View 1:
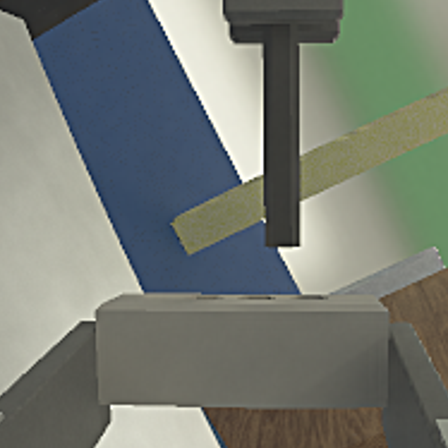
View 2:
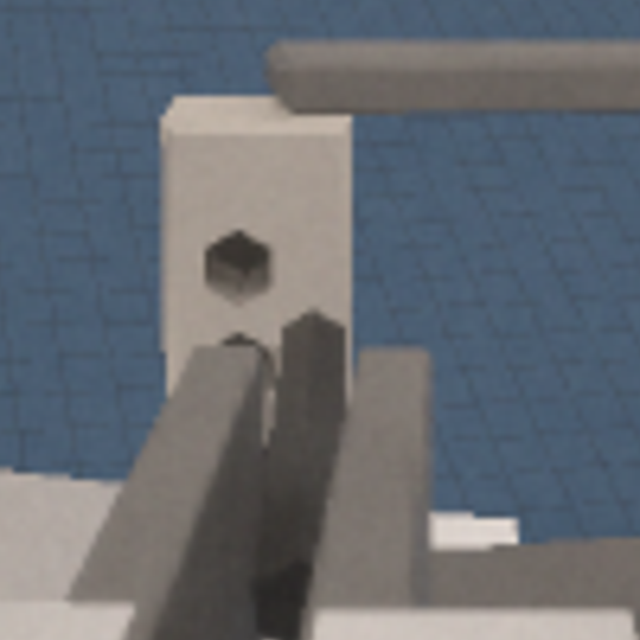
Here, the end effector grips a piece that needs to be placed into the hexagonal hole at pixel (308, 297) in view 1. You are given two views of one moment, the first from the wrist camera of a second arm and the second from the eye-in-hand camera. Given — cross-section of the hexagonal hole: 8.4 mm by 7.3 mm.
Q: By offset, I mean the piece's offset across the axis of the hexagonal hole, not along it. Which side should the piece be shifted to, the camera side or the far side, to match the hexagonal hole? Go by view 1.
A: The far side, 8.1 mm.
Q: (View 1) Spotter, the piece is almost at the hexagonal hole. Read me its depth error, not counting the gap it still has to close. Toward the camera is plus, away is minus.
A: +8.1 mm
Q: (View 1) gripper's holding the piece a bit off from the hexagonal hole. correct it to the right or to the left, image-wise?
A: to the right
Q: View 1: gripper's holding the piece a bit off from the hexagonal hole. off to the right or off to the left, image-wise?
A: to the left
